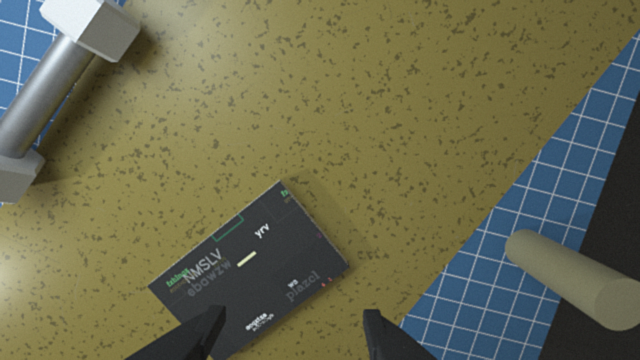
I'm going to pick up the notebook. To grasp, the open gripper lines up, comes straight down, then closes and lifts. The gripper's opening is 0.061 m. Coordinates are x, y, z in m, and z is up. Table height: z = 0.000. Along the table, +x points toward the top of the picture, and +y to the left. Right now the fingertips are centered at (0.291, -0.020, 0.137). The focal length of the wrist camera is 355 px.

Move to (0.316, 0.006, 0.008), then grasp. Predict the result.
It slips out as the fingers close.

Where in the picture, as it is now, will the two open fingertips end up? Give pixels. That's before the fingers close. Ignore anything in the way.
(235, 200) and (312, 201)

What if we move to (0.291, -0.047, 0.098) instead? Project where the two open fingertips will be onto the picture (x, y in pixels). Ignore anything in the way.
(293, 277) and (403, 279)

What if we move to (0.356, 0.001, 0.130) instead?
(176, 166) and (314, 169)
